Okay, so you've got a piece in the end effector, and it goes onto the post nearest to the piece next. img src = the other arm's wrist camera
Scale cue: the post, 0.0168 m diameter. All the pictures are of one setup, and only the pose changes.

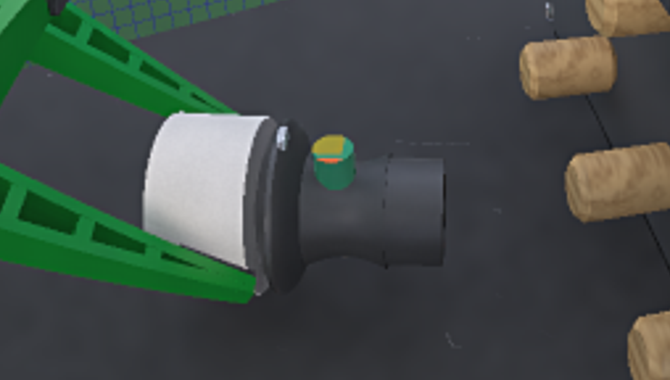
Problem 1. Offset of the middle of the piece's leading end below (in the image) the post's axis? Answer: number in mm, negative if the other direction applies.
+2

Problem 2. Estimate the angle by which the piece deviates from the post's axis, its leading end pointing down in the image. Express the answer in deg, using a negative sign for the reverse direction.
+7

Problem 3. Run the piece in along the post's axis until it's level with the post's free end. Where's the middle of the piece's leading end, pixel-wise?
(572, 196)

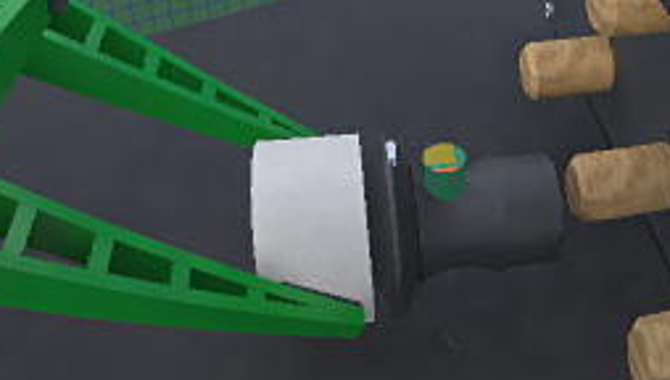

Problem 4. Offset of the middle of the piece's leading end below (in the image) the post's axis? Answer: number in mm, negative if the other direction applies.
+3

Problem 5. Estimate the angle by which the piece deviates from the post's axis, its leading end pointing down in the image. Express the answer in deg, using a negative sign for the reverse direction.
0

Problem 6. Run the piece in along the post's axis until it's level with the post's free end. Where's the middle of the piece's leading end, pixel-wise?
(578, 202)

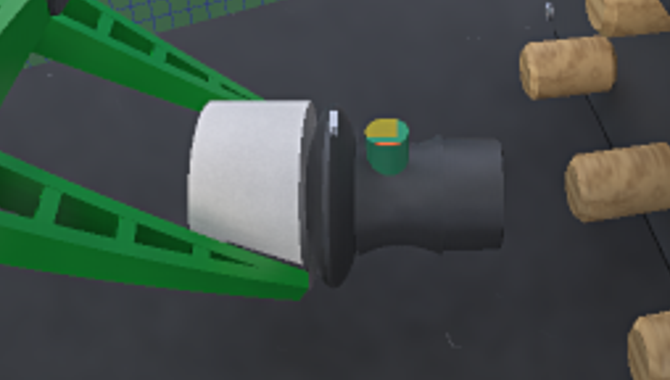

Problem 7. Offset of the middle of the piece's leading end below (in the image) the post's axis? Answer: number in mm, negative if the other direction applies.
-1

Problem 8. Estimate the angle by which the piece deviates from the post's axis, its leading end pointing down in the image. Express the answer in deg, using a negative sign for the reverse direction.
+5

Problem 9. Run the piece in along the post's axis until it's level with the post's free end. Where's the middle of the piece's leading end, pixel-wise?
(578, 183)

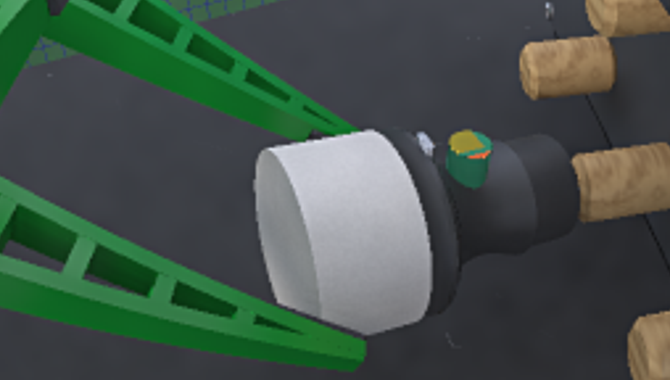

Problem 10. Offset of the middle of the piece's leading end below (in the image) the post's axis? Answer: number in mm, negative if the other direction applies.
-2

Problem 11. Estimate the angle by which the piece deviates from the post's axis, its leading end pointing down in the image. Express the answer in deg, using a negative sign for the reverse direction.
-7

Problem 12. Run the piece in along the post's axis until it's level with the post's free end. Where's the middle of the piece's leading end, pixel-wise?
(570, 182)

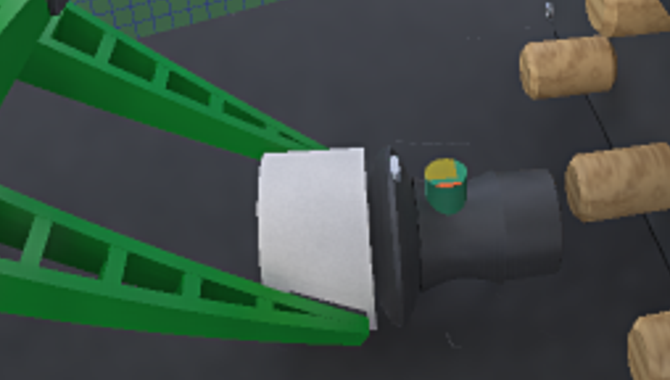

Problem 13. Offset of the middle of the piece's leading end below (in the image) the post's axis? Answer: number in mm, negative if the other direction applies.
+7

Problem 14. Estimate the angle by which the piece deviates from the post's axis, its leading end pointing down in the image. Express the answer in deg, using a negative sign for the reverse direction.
+1

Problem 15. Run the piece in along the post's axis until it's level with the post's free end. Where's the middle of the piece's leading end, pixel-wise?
(574, 217)

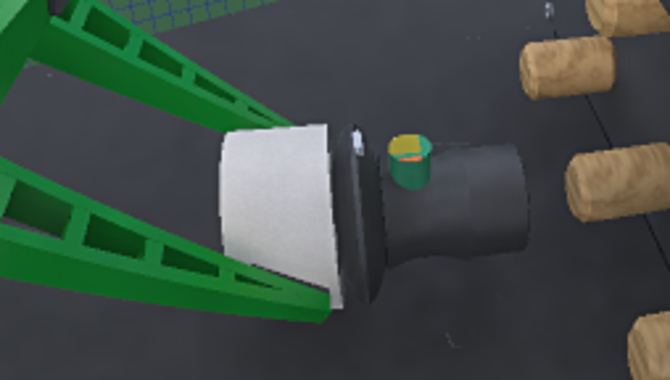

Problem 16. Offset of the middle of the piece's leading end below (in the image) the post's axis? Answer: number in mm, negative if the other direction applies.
0

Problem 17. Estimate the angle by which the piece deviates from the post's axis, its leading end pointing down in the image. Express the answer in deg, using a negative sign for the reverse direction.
0

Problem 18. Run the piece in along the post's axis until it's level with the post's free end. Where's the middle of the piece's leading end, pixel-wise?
(573, 189)

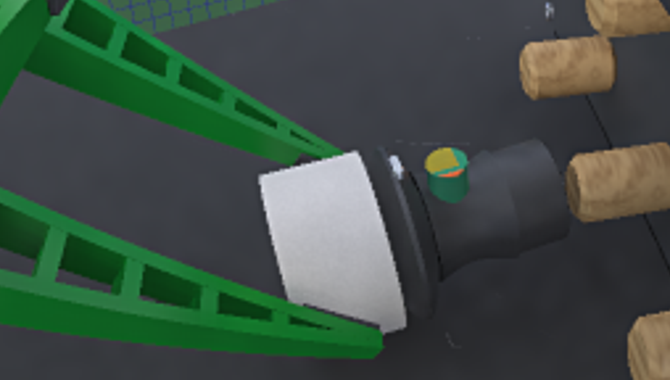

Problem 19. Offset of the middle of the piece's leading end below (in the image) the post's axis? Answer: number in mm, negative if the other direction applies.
-1

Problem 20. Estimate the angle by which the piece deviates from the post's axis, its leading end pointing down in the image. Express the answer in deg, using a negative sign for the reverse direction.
-10

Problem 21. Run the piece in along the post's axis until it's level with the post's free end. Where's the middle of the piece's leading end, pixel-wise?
(567, 186)

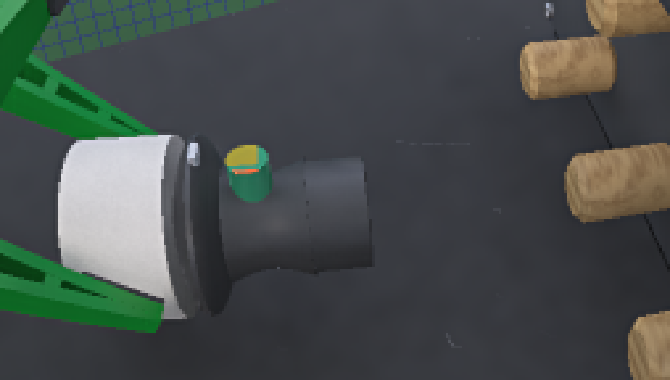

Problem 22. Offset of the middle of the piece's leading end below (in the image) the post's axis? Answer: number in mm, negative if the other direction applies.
-1

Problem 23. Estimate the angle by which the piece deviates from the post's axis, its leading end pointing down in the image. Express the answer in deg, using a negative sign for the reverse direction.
-1

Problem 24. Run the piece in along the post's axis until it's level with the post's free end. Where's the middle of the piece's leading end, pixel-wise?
(575, 187)
